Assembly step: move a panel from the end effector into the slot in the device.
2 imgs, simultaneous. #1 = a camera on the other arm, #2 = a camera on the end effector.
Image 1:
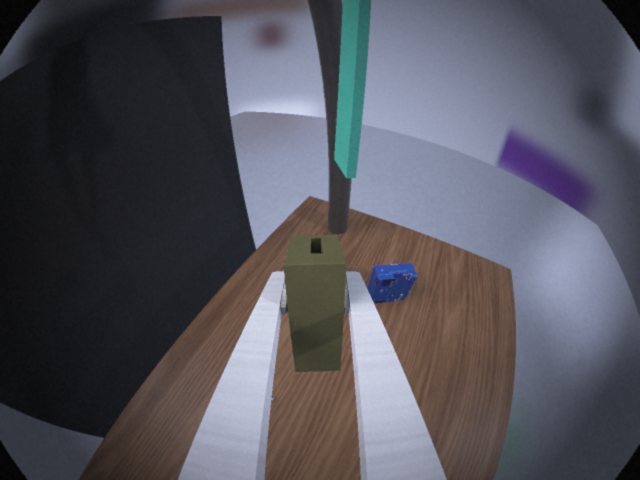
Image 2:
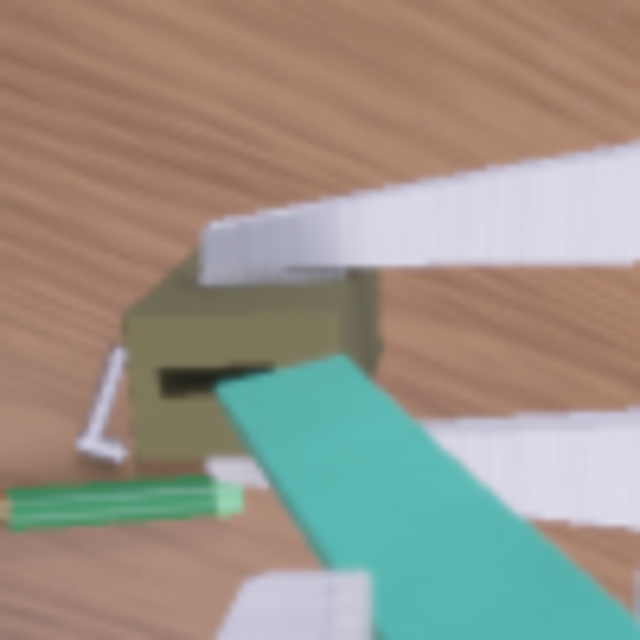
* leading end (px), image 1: (344, 168)
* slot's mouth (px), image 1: (316, 245)
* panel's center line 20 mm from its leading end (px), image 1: (349, 104)
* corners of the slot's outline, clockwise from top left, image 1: (310, 238), (321, 238), (322, 253), (310, 253)
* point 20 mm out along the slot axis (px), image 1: (315, 195)
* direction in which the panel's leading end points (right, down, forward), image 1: [-0.03, 0.74, 0.67]
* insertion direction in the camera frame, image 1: [0.01, 0.93, 0.37]
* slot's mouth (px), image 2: (217, 381)
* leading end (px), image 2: (281, 381)
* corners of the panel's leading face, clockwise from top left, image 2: (215, 385), (341, 354), (346, 377), (220, 408)
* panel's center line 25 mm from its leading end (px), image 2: (330, 438)
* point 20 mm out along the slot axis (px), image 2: (185, 426)
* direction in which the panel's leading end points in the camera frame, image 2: [-0.33, -0.24, 0.91]
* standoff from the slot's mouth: 30.7 mm
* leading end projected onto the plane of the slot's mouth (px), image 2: (317, 318)
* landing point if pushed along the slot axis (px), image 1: (342, 259)
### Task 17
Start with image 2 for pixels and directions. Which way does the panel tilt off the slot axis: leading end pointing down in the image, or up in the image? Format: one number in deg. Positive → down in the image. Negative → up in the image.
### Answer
+2
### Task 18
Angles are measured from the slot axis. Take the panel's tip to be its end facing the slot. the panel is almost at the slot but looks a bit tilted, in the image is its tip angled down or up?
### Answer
its tip is angled down.
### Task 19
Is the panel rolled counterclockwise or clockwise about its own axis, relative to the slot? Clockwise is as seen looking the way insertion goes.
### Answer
counterclockwise
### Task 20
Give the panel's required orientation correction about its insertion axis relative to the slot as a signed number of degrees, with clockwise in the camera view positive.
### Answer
8°
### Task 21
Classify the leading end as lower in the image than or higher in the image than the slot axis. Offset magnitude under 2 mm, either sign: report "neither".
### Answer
higher
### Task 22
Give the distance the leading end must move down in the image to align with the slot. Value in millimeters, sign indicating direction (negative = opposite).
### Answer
+9.0
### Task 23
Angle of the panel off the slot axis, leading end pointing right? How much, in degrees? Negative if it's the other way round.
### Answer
-20
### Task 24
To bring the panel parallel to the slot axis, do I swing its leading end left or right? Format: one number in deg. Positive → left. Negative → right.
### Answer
-20
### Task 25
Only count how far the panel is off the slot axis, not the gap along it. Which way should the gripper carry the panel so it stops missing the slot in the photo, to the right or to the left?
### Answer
It should carry it to the left.
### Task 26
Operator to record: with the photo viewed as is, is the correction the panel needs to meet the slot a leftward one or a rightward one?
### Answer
Leftward
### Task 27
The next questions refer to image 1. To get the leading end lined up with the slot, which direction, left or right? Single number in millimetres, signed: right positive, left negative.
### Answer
-9.7
